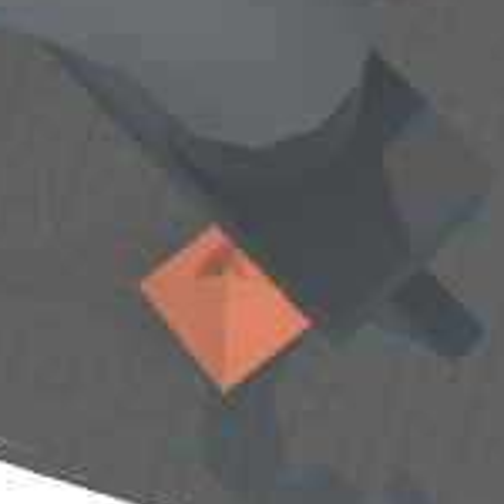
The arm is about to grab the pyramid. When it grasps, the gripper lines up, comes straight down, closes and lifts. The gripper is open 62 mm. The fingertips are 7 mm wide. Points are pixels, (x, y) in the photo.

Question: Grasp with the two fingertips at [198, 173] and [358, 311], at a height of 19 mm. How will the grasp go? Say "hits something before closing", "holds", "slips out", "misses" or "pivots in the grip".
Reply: misses
